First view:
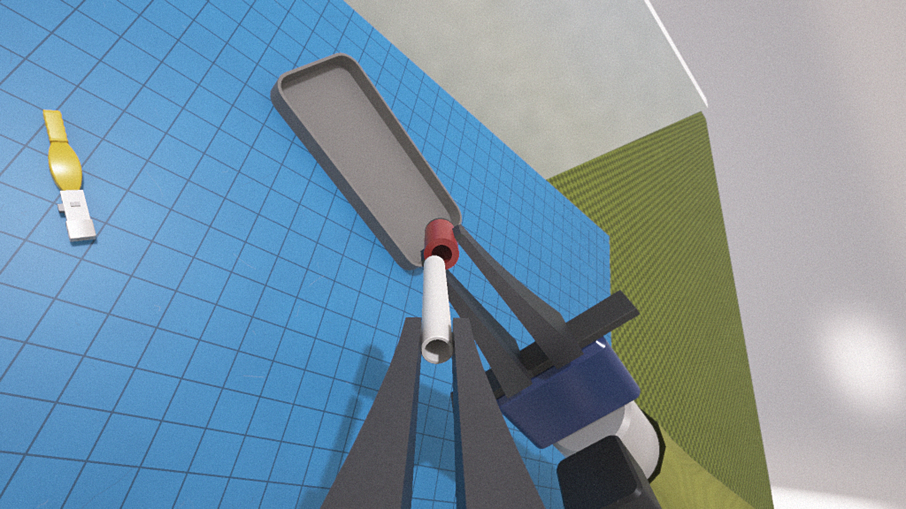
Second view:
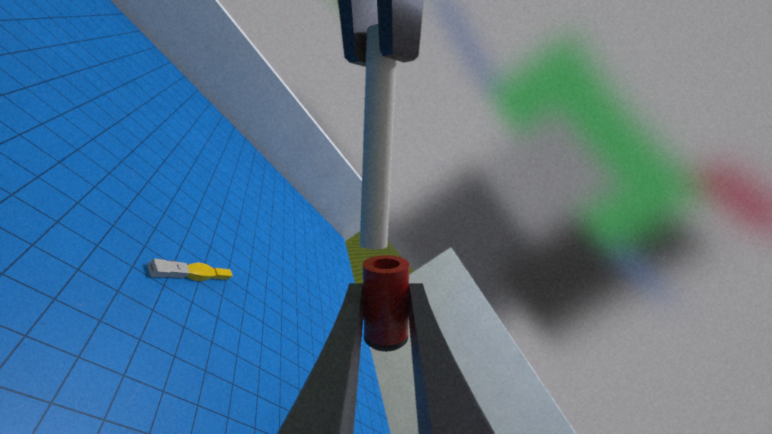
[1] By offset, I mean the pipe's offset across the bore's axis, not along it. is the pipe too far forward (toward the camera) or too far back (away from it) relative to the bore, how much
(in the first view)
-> too far back, 2.3 mm
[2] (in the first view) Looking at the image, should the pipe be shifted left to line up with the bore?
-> No
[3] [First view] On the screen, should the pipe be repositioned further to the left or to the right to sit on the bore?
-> It should be repositioned further to the right.
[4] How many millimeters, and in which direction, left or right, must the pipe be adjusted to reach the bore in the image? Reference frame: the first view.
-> 3.6 mm, right
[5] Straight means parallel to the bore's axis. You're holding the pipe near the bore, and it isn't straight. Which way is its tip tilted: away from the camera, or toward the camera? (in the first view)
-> away
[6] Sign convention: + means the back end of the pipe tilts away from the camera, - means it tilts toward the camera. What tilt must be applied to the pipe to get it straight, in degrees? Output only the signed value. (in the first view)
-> +4
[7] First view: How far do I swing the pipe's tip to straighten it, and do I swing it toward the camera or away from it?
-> 4°, toward the camera
